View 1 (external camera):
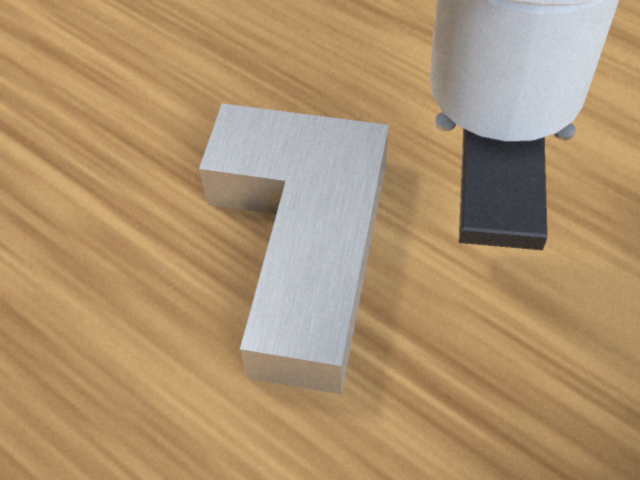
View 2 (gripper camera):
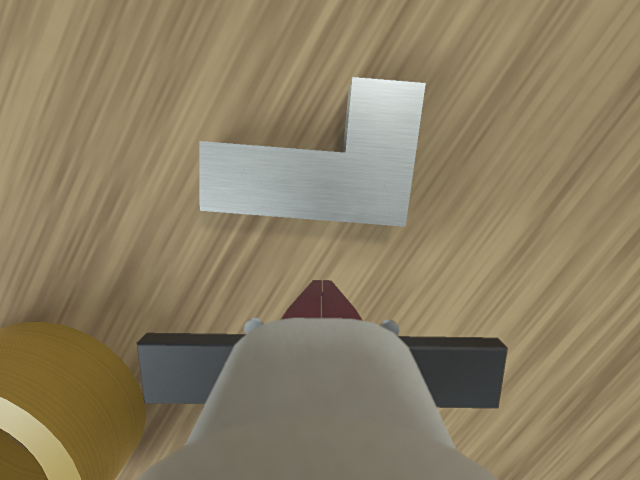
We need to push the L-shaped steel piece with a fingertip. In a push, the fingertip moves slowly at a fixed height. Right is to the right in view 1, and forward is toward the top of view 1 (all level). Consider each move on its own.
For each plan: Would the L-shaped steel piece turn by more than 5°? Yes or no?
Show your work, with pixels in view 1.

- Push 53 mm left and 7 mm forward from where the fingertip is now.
Center of mass: (304, 223)
Path: (470, 230) to (299, 215)
The line of the push goes through the center of mass.
That leaves almost no lever to turn it.
Answer: No

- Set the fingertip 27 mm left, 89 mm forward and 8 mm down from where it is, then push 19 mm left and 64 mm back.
Center of mass: (304, 223)
Path: (372, 47) to (324, 182)
Looking along the push, its line passes 1 mm left of the center of mass.
That leaves almost no lever to turn it.
Answer: No
